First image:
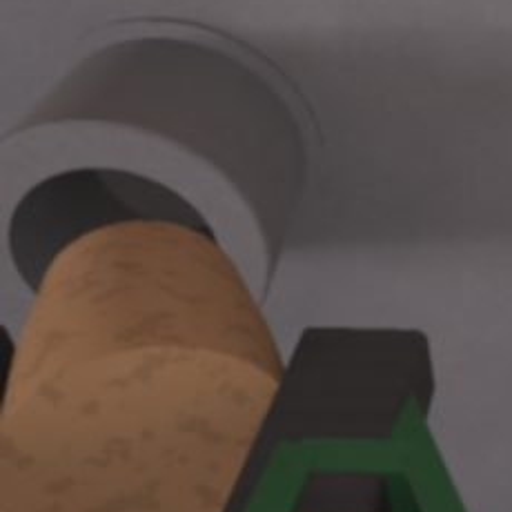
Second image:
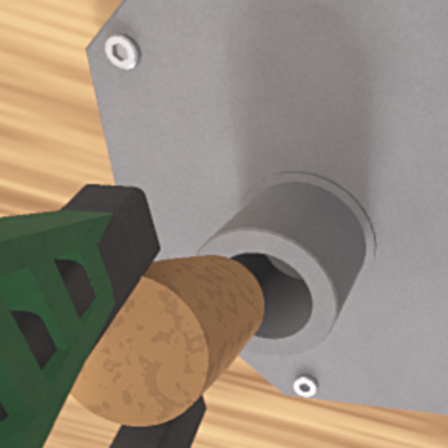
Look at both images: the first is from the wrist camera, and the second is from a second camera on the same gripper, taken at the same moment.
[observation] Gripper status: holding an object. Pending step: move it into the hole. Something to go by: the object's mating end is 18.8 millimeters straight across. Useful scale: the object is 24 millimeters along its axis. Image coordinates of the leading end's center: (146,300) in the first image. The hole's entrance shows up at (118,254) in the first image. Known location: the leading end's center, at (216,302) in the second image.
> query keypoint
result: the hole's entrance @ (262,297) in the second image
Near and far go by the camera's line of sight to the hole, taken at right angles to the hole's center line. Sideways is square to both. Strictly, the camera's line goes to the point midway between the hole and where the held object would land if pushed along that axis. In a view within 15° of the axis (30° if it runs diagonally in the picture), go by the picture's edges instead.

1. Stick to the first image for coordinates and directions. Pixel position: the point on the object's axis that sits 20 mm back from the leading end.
(157,433)
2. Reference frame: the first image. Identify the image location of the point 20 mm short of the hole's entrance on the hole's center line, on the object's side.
(44,372)
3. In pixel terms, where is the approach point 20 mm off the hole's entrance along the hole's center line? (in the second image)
(215,362)
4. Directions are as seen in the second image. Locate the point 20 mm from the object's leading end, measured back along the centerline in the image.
(145,342)
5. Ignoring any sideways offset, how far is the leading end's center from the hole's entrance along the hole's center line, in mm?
12.9 mm
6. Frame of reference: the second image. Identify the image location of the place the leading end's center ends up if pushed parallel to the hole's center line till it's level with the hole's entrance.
(248,265)
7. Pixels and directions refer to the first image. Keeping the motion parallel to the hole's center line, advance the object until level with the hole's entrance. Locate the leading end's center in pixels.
(182,231)
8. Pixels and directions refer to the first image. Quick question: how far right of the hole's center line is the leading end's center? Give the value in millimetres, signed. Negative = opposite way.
4.0
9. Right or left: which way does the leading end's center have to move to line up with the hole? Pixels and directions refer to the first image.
left
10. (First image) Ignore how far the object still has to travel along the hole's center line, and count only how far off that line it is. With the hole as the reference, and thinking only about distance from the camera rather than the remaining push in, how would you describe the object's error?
Closer to the camera than the target
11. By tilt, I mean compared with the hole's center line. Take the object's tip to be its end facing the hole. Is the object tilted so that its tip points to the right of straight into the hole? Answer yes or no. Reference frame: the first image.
no
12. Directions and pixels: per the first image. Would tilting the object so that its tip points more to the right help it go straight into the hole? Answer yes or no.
yes
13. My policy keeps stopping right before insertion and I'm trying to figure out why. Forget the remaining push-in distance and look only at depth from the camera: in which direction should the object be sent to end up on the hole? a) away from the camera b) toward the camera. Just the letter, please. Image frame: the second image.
a
